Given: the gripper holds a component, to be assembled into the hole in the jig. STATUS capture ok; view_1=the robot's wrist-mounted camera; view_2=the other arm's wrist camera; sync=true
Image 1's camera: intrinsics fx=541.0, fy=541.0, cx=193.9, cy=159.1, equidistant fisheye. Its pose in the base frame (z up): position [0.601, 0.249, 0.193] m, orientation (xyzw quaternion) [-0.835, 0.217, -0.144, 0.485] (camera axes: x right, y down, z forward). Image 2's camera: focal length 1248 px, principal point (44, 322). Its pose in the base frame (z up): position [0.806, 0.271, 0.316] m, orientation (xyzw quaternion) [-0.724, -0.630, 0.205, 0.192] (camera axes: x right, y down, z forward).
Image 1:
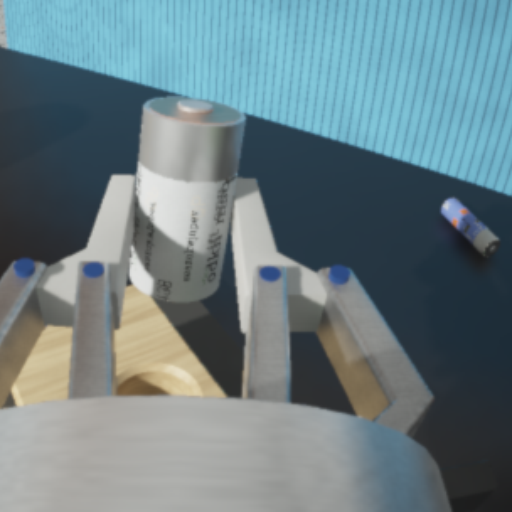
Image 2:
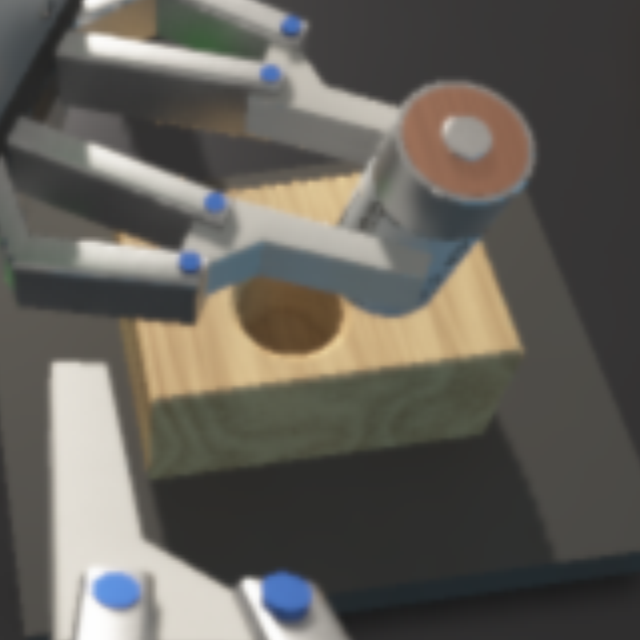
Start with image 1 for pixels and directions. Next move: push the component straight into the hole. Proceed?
No. Tilt the component's rear end 5° left and 9° toward the camera, pivoting on its leading end. Shift the component 7 mm left and 18 mm toward the camera. Then slide it straight in.
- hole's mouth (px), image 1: (153, 400)
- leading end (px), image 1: (174, 277)
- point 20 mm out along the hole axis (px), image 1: (151, 359)
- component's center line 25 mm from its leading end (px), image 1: (184, 199)
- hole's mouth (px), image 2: (290, 306)
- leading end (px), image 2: (382, 264)
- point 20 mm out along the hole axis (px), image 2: (300, 260)
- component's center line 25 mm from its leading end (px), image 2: (420, 207)
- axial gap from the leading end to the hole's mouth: 36 mm
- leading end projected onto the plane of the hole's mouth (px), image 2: (357, 348)
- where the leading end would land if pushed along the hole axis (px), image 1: (174, 355)
